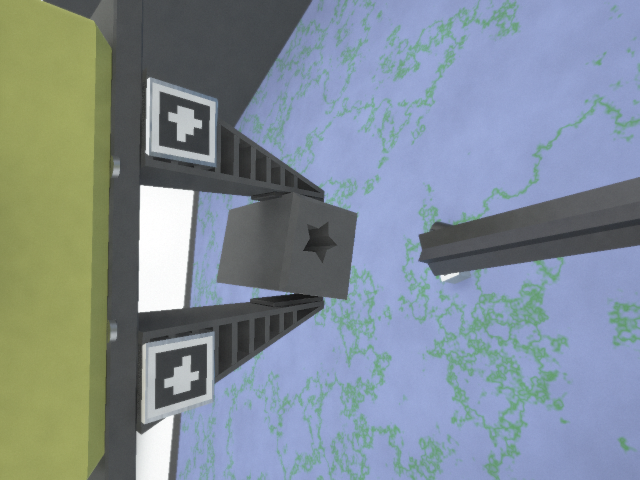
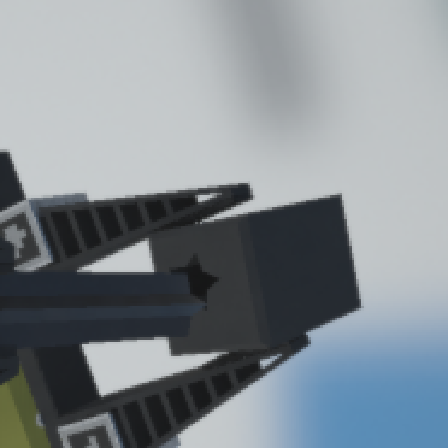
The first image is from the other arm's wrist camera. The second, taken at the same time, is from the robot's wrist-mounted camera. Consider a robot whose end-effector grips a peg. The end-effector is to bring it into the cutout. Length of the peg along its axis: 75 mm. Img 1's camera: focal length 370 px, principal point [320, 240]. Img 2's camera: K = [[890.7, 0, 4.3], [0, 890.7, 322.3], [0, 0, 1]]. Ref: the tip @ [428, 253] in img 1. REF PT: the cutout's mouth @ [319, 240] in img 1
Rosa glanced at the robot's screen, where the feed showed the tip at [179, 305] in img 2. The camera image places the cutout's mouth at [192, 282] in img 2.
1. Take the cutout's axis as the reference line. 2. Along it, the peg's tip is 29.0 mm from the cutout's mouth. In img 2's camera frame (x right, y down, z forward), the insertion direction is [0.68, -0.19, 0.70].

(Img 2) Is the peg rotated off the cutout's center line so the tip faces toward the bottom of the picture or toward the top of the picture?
down
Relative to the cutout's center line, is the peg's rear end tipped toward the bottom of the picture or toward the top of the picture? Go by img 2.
up
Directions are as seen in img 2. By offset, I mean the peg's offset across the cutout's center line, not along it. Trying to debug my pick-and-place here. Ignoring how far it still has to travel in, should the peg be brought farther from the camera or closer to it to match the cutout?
Farther
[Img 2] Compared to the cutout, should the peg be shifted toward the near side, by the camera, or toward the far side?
Toward the far side, 14.8 mm.
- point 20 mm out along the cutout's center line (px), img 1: [365, 237]
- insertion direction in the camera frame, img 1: [-0.60, 0.05, 0.80]
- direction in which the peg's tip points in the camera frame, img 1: [-0.62, 0.20, 0.76]
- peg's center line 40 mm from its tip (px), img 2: [35, 309]
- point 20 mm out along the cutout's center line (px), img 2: [141, 298]
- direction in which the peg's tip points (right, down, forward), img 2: [0.71, -0.03, 0.71]
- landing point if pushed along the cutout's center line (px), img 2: [254, 280]
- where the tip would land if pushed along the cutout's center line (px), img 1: [355, 254]
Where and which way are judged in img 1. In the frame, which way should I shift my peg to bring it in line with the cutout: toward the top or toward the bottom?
top
